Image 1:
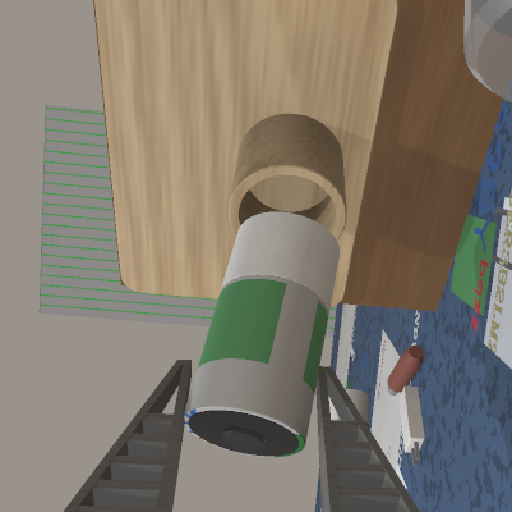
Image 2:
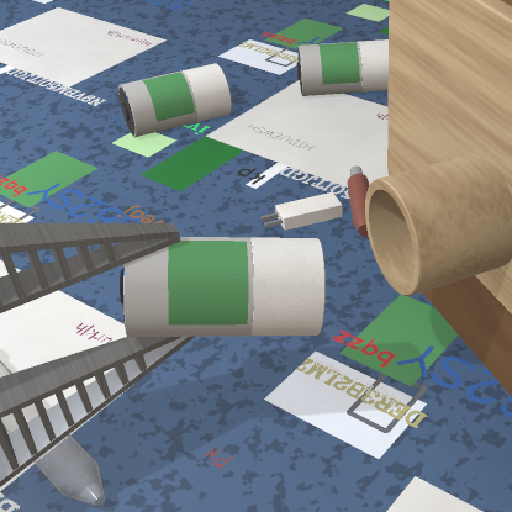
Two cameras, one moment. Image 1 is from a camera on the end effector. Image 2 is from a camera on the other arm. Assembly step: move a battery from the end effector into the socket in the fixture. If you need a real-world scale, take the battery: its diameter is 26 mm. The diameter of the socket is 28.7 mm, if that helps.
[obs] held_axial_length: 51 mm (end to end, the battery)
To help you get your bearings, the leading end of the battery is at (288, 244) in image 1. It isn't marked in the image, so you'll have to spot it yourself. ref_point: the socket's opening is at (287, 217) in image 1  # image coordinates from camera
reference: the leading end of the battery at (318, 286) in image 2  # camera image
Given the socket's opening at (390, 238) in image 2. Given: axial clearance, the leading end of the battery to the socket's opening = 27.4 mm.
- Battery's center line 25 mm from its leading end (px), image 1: (268, 330)
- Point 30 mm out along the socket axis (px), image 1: (284, 284)
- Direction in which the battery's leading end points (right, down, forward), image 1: [0.16, -0.81, 0.57]
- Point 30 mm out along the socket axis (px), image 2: (293, 266)
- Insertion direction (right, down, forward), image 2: [0.90, -0.28, 0.32]
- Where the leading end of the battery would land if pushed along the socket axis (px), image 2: (408, 259)
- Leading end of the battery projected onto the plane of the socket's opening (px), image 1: (291, 185)
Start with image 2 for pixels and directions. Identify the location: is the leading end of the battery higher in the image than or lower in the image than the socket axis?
Lower
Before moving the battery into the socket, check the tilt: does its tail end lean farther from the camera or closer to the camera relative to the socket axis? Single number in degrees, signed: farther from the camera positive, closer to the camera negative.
7.8
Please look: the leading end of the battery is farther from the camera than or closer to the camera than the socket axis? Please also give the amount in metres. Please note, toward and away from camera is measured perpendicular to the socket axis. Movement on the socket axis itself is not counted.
0.008 m closer
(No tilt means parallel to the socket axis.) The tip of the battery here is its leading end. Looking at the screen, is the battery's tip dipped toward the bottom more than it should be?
Yes
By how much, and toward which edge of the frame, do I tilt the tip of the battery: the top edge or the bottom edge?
16.5° toward the top edge
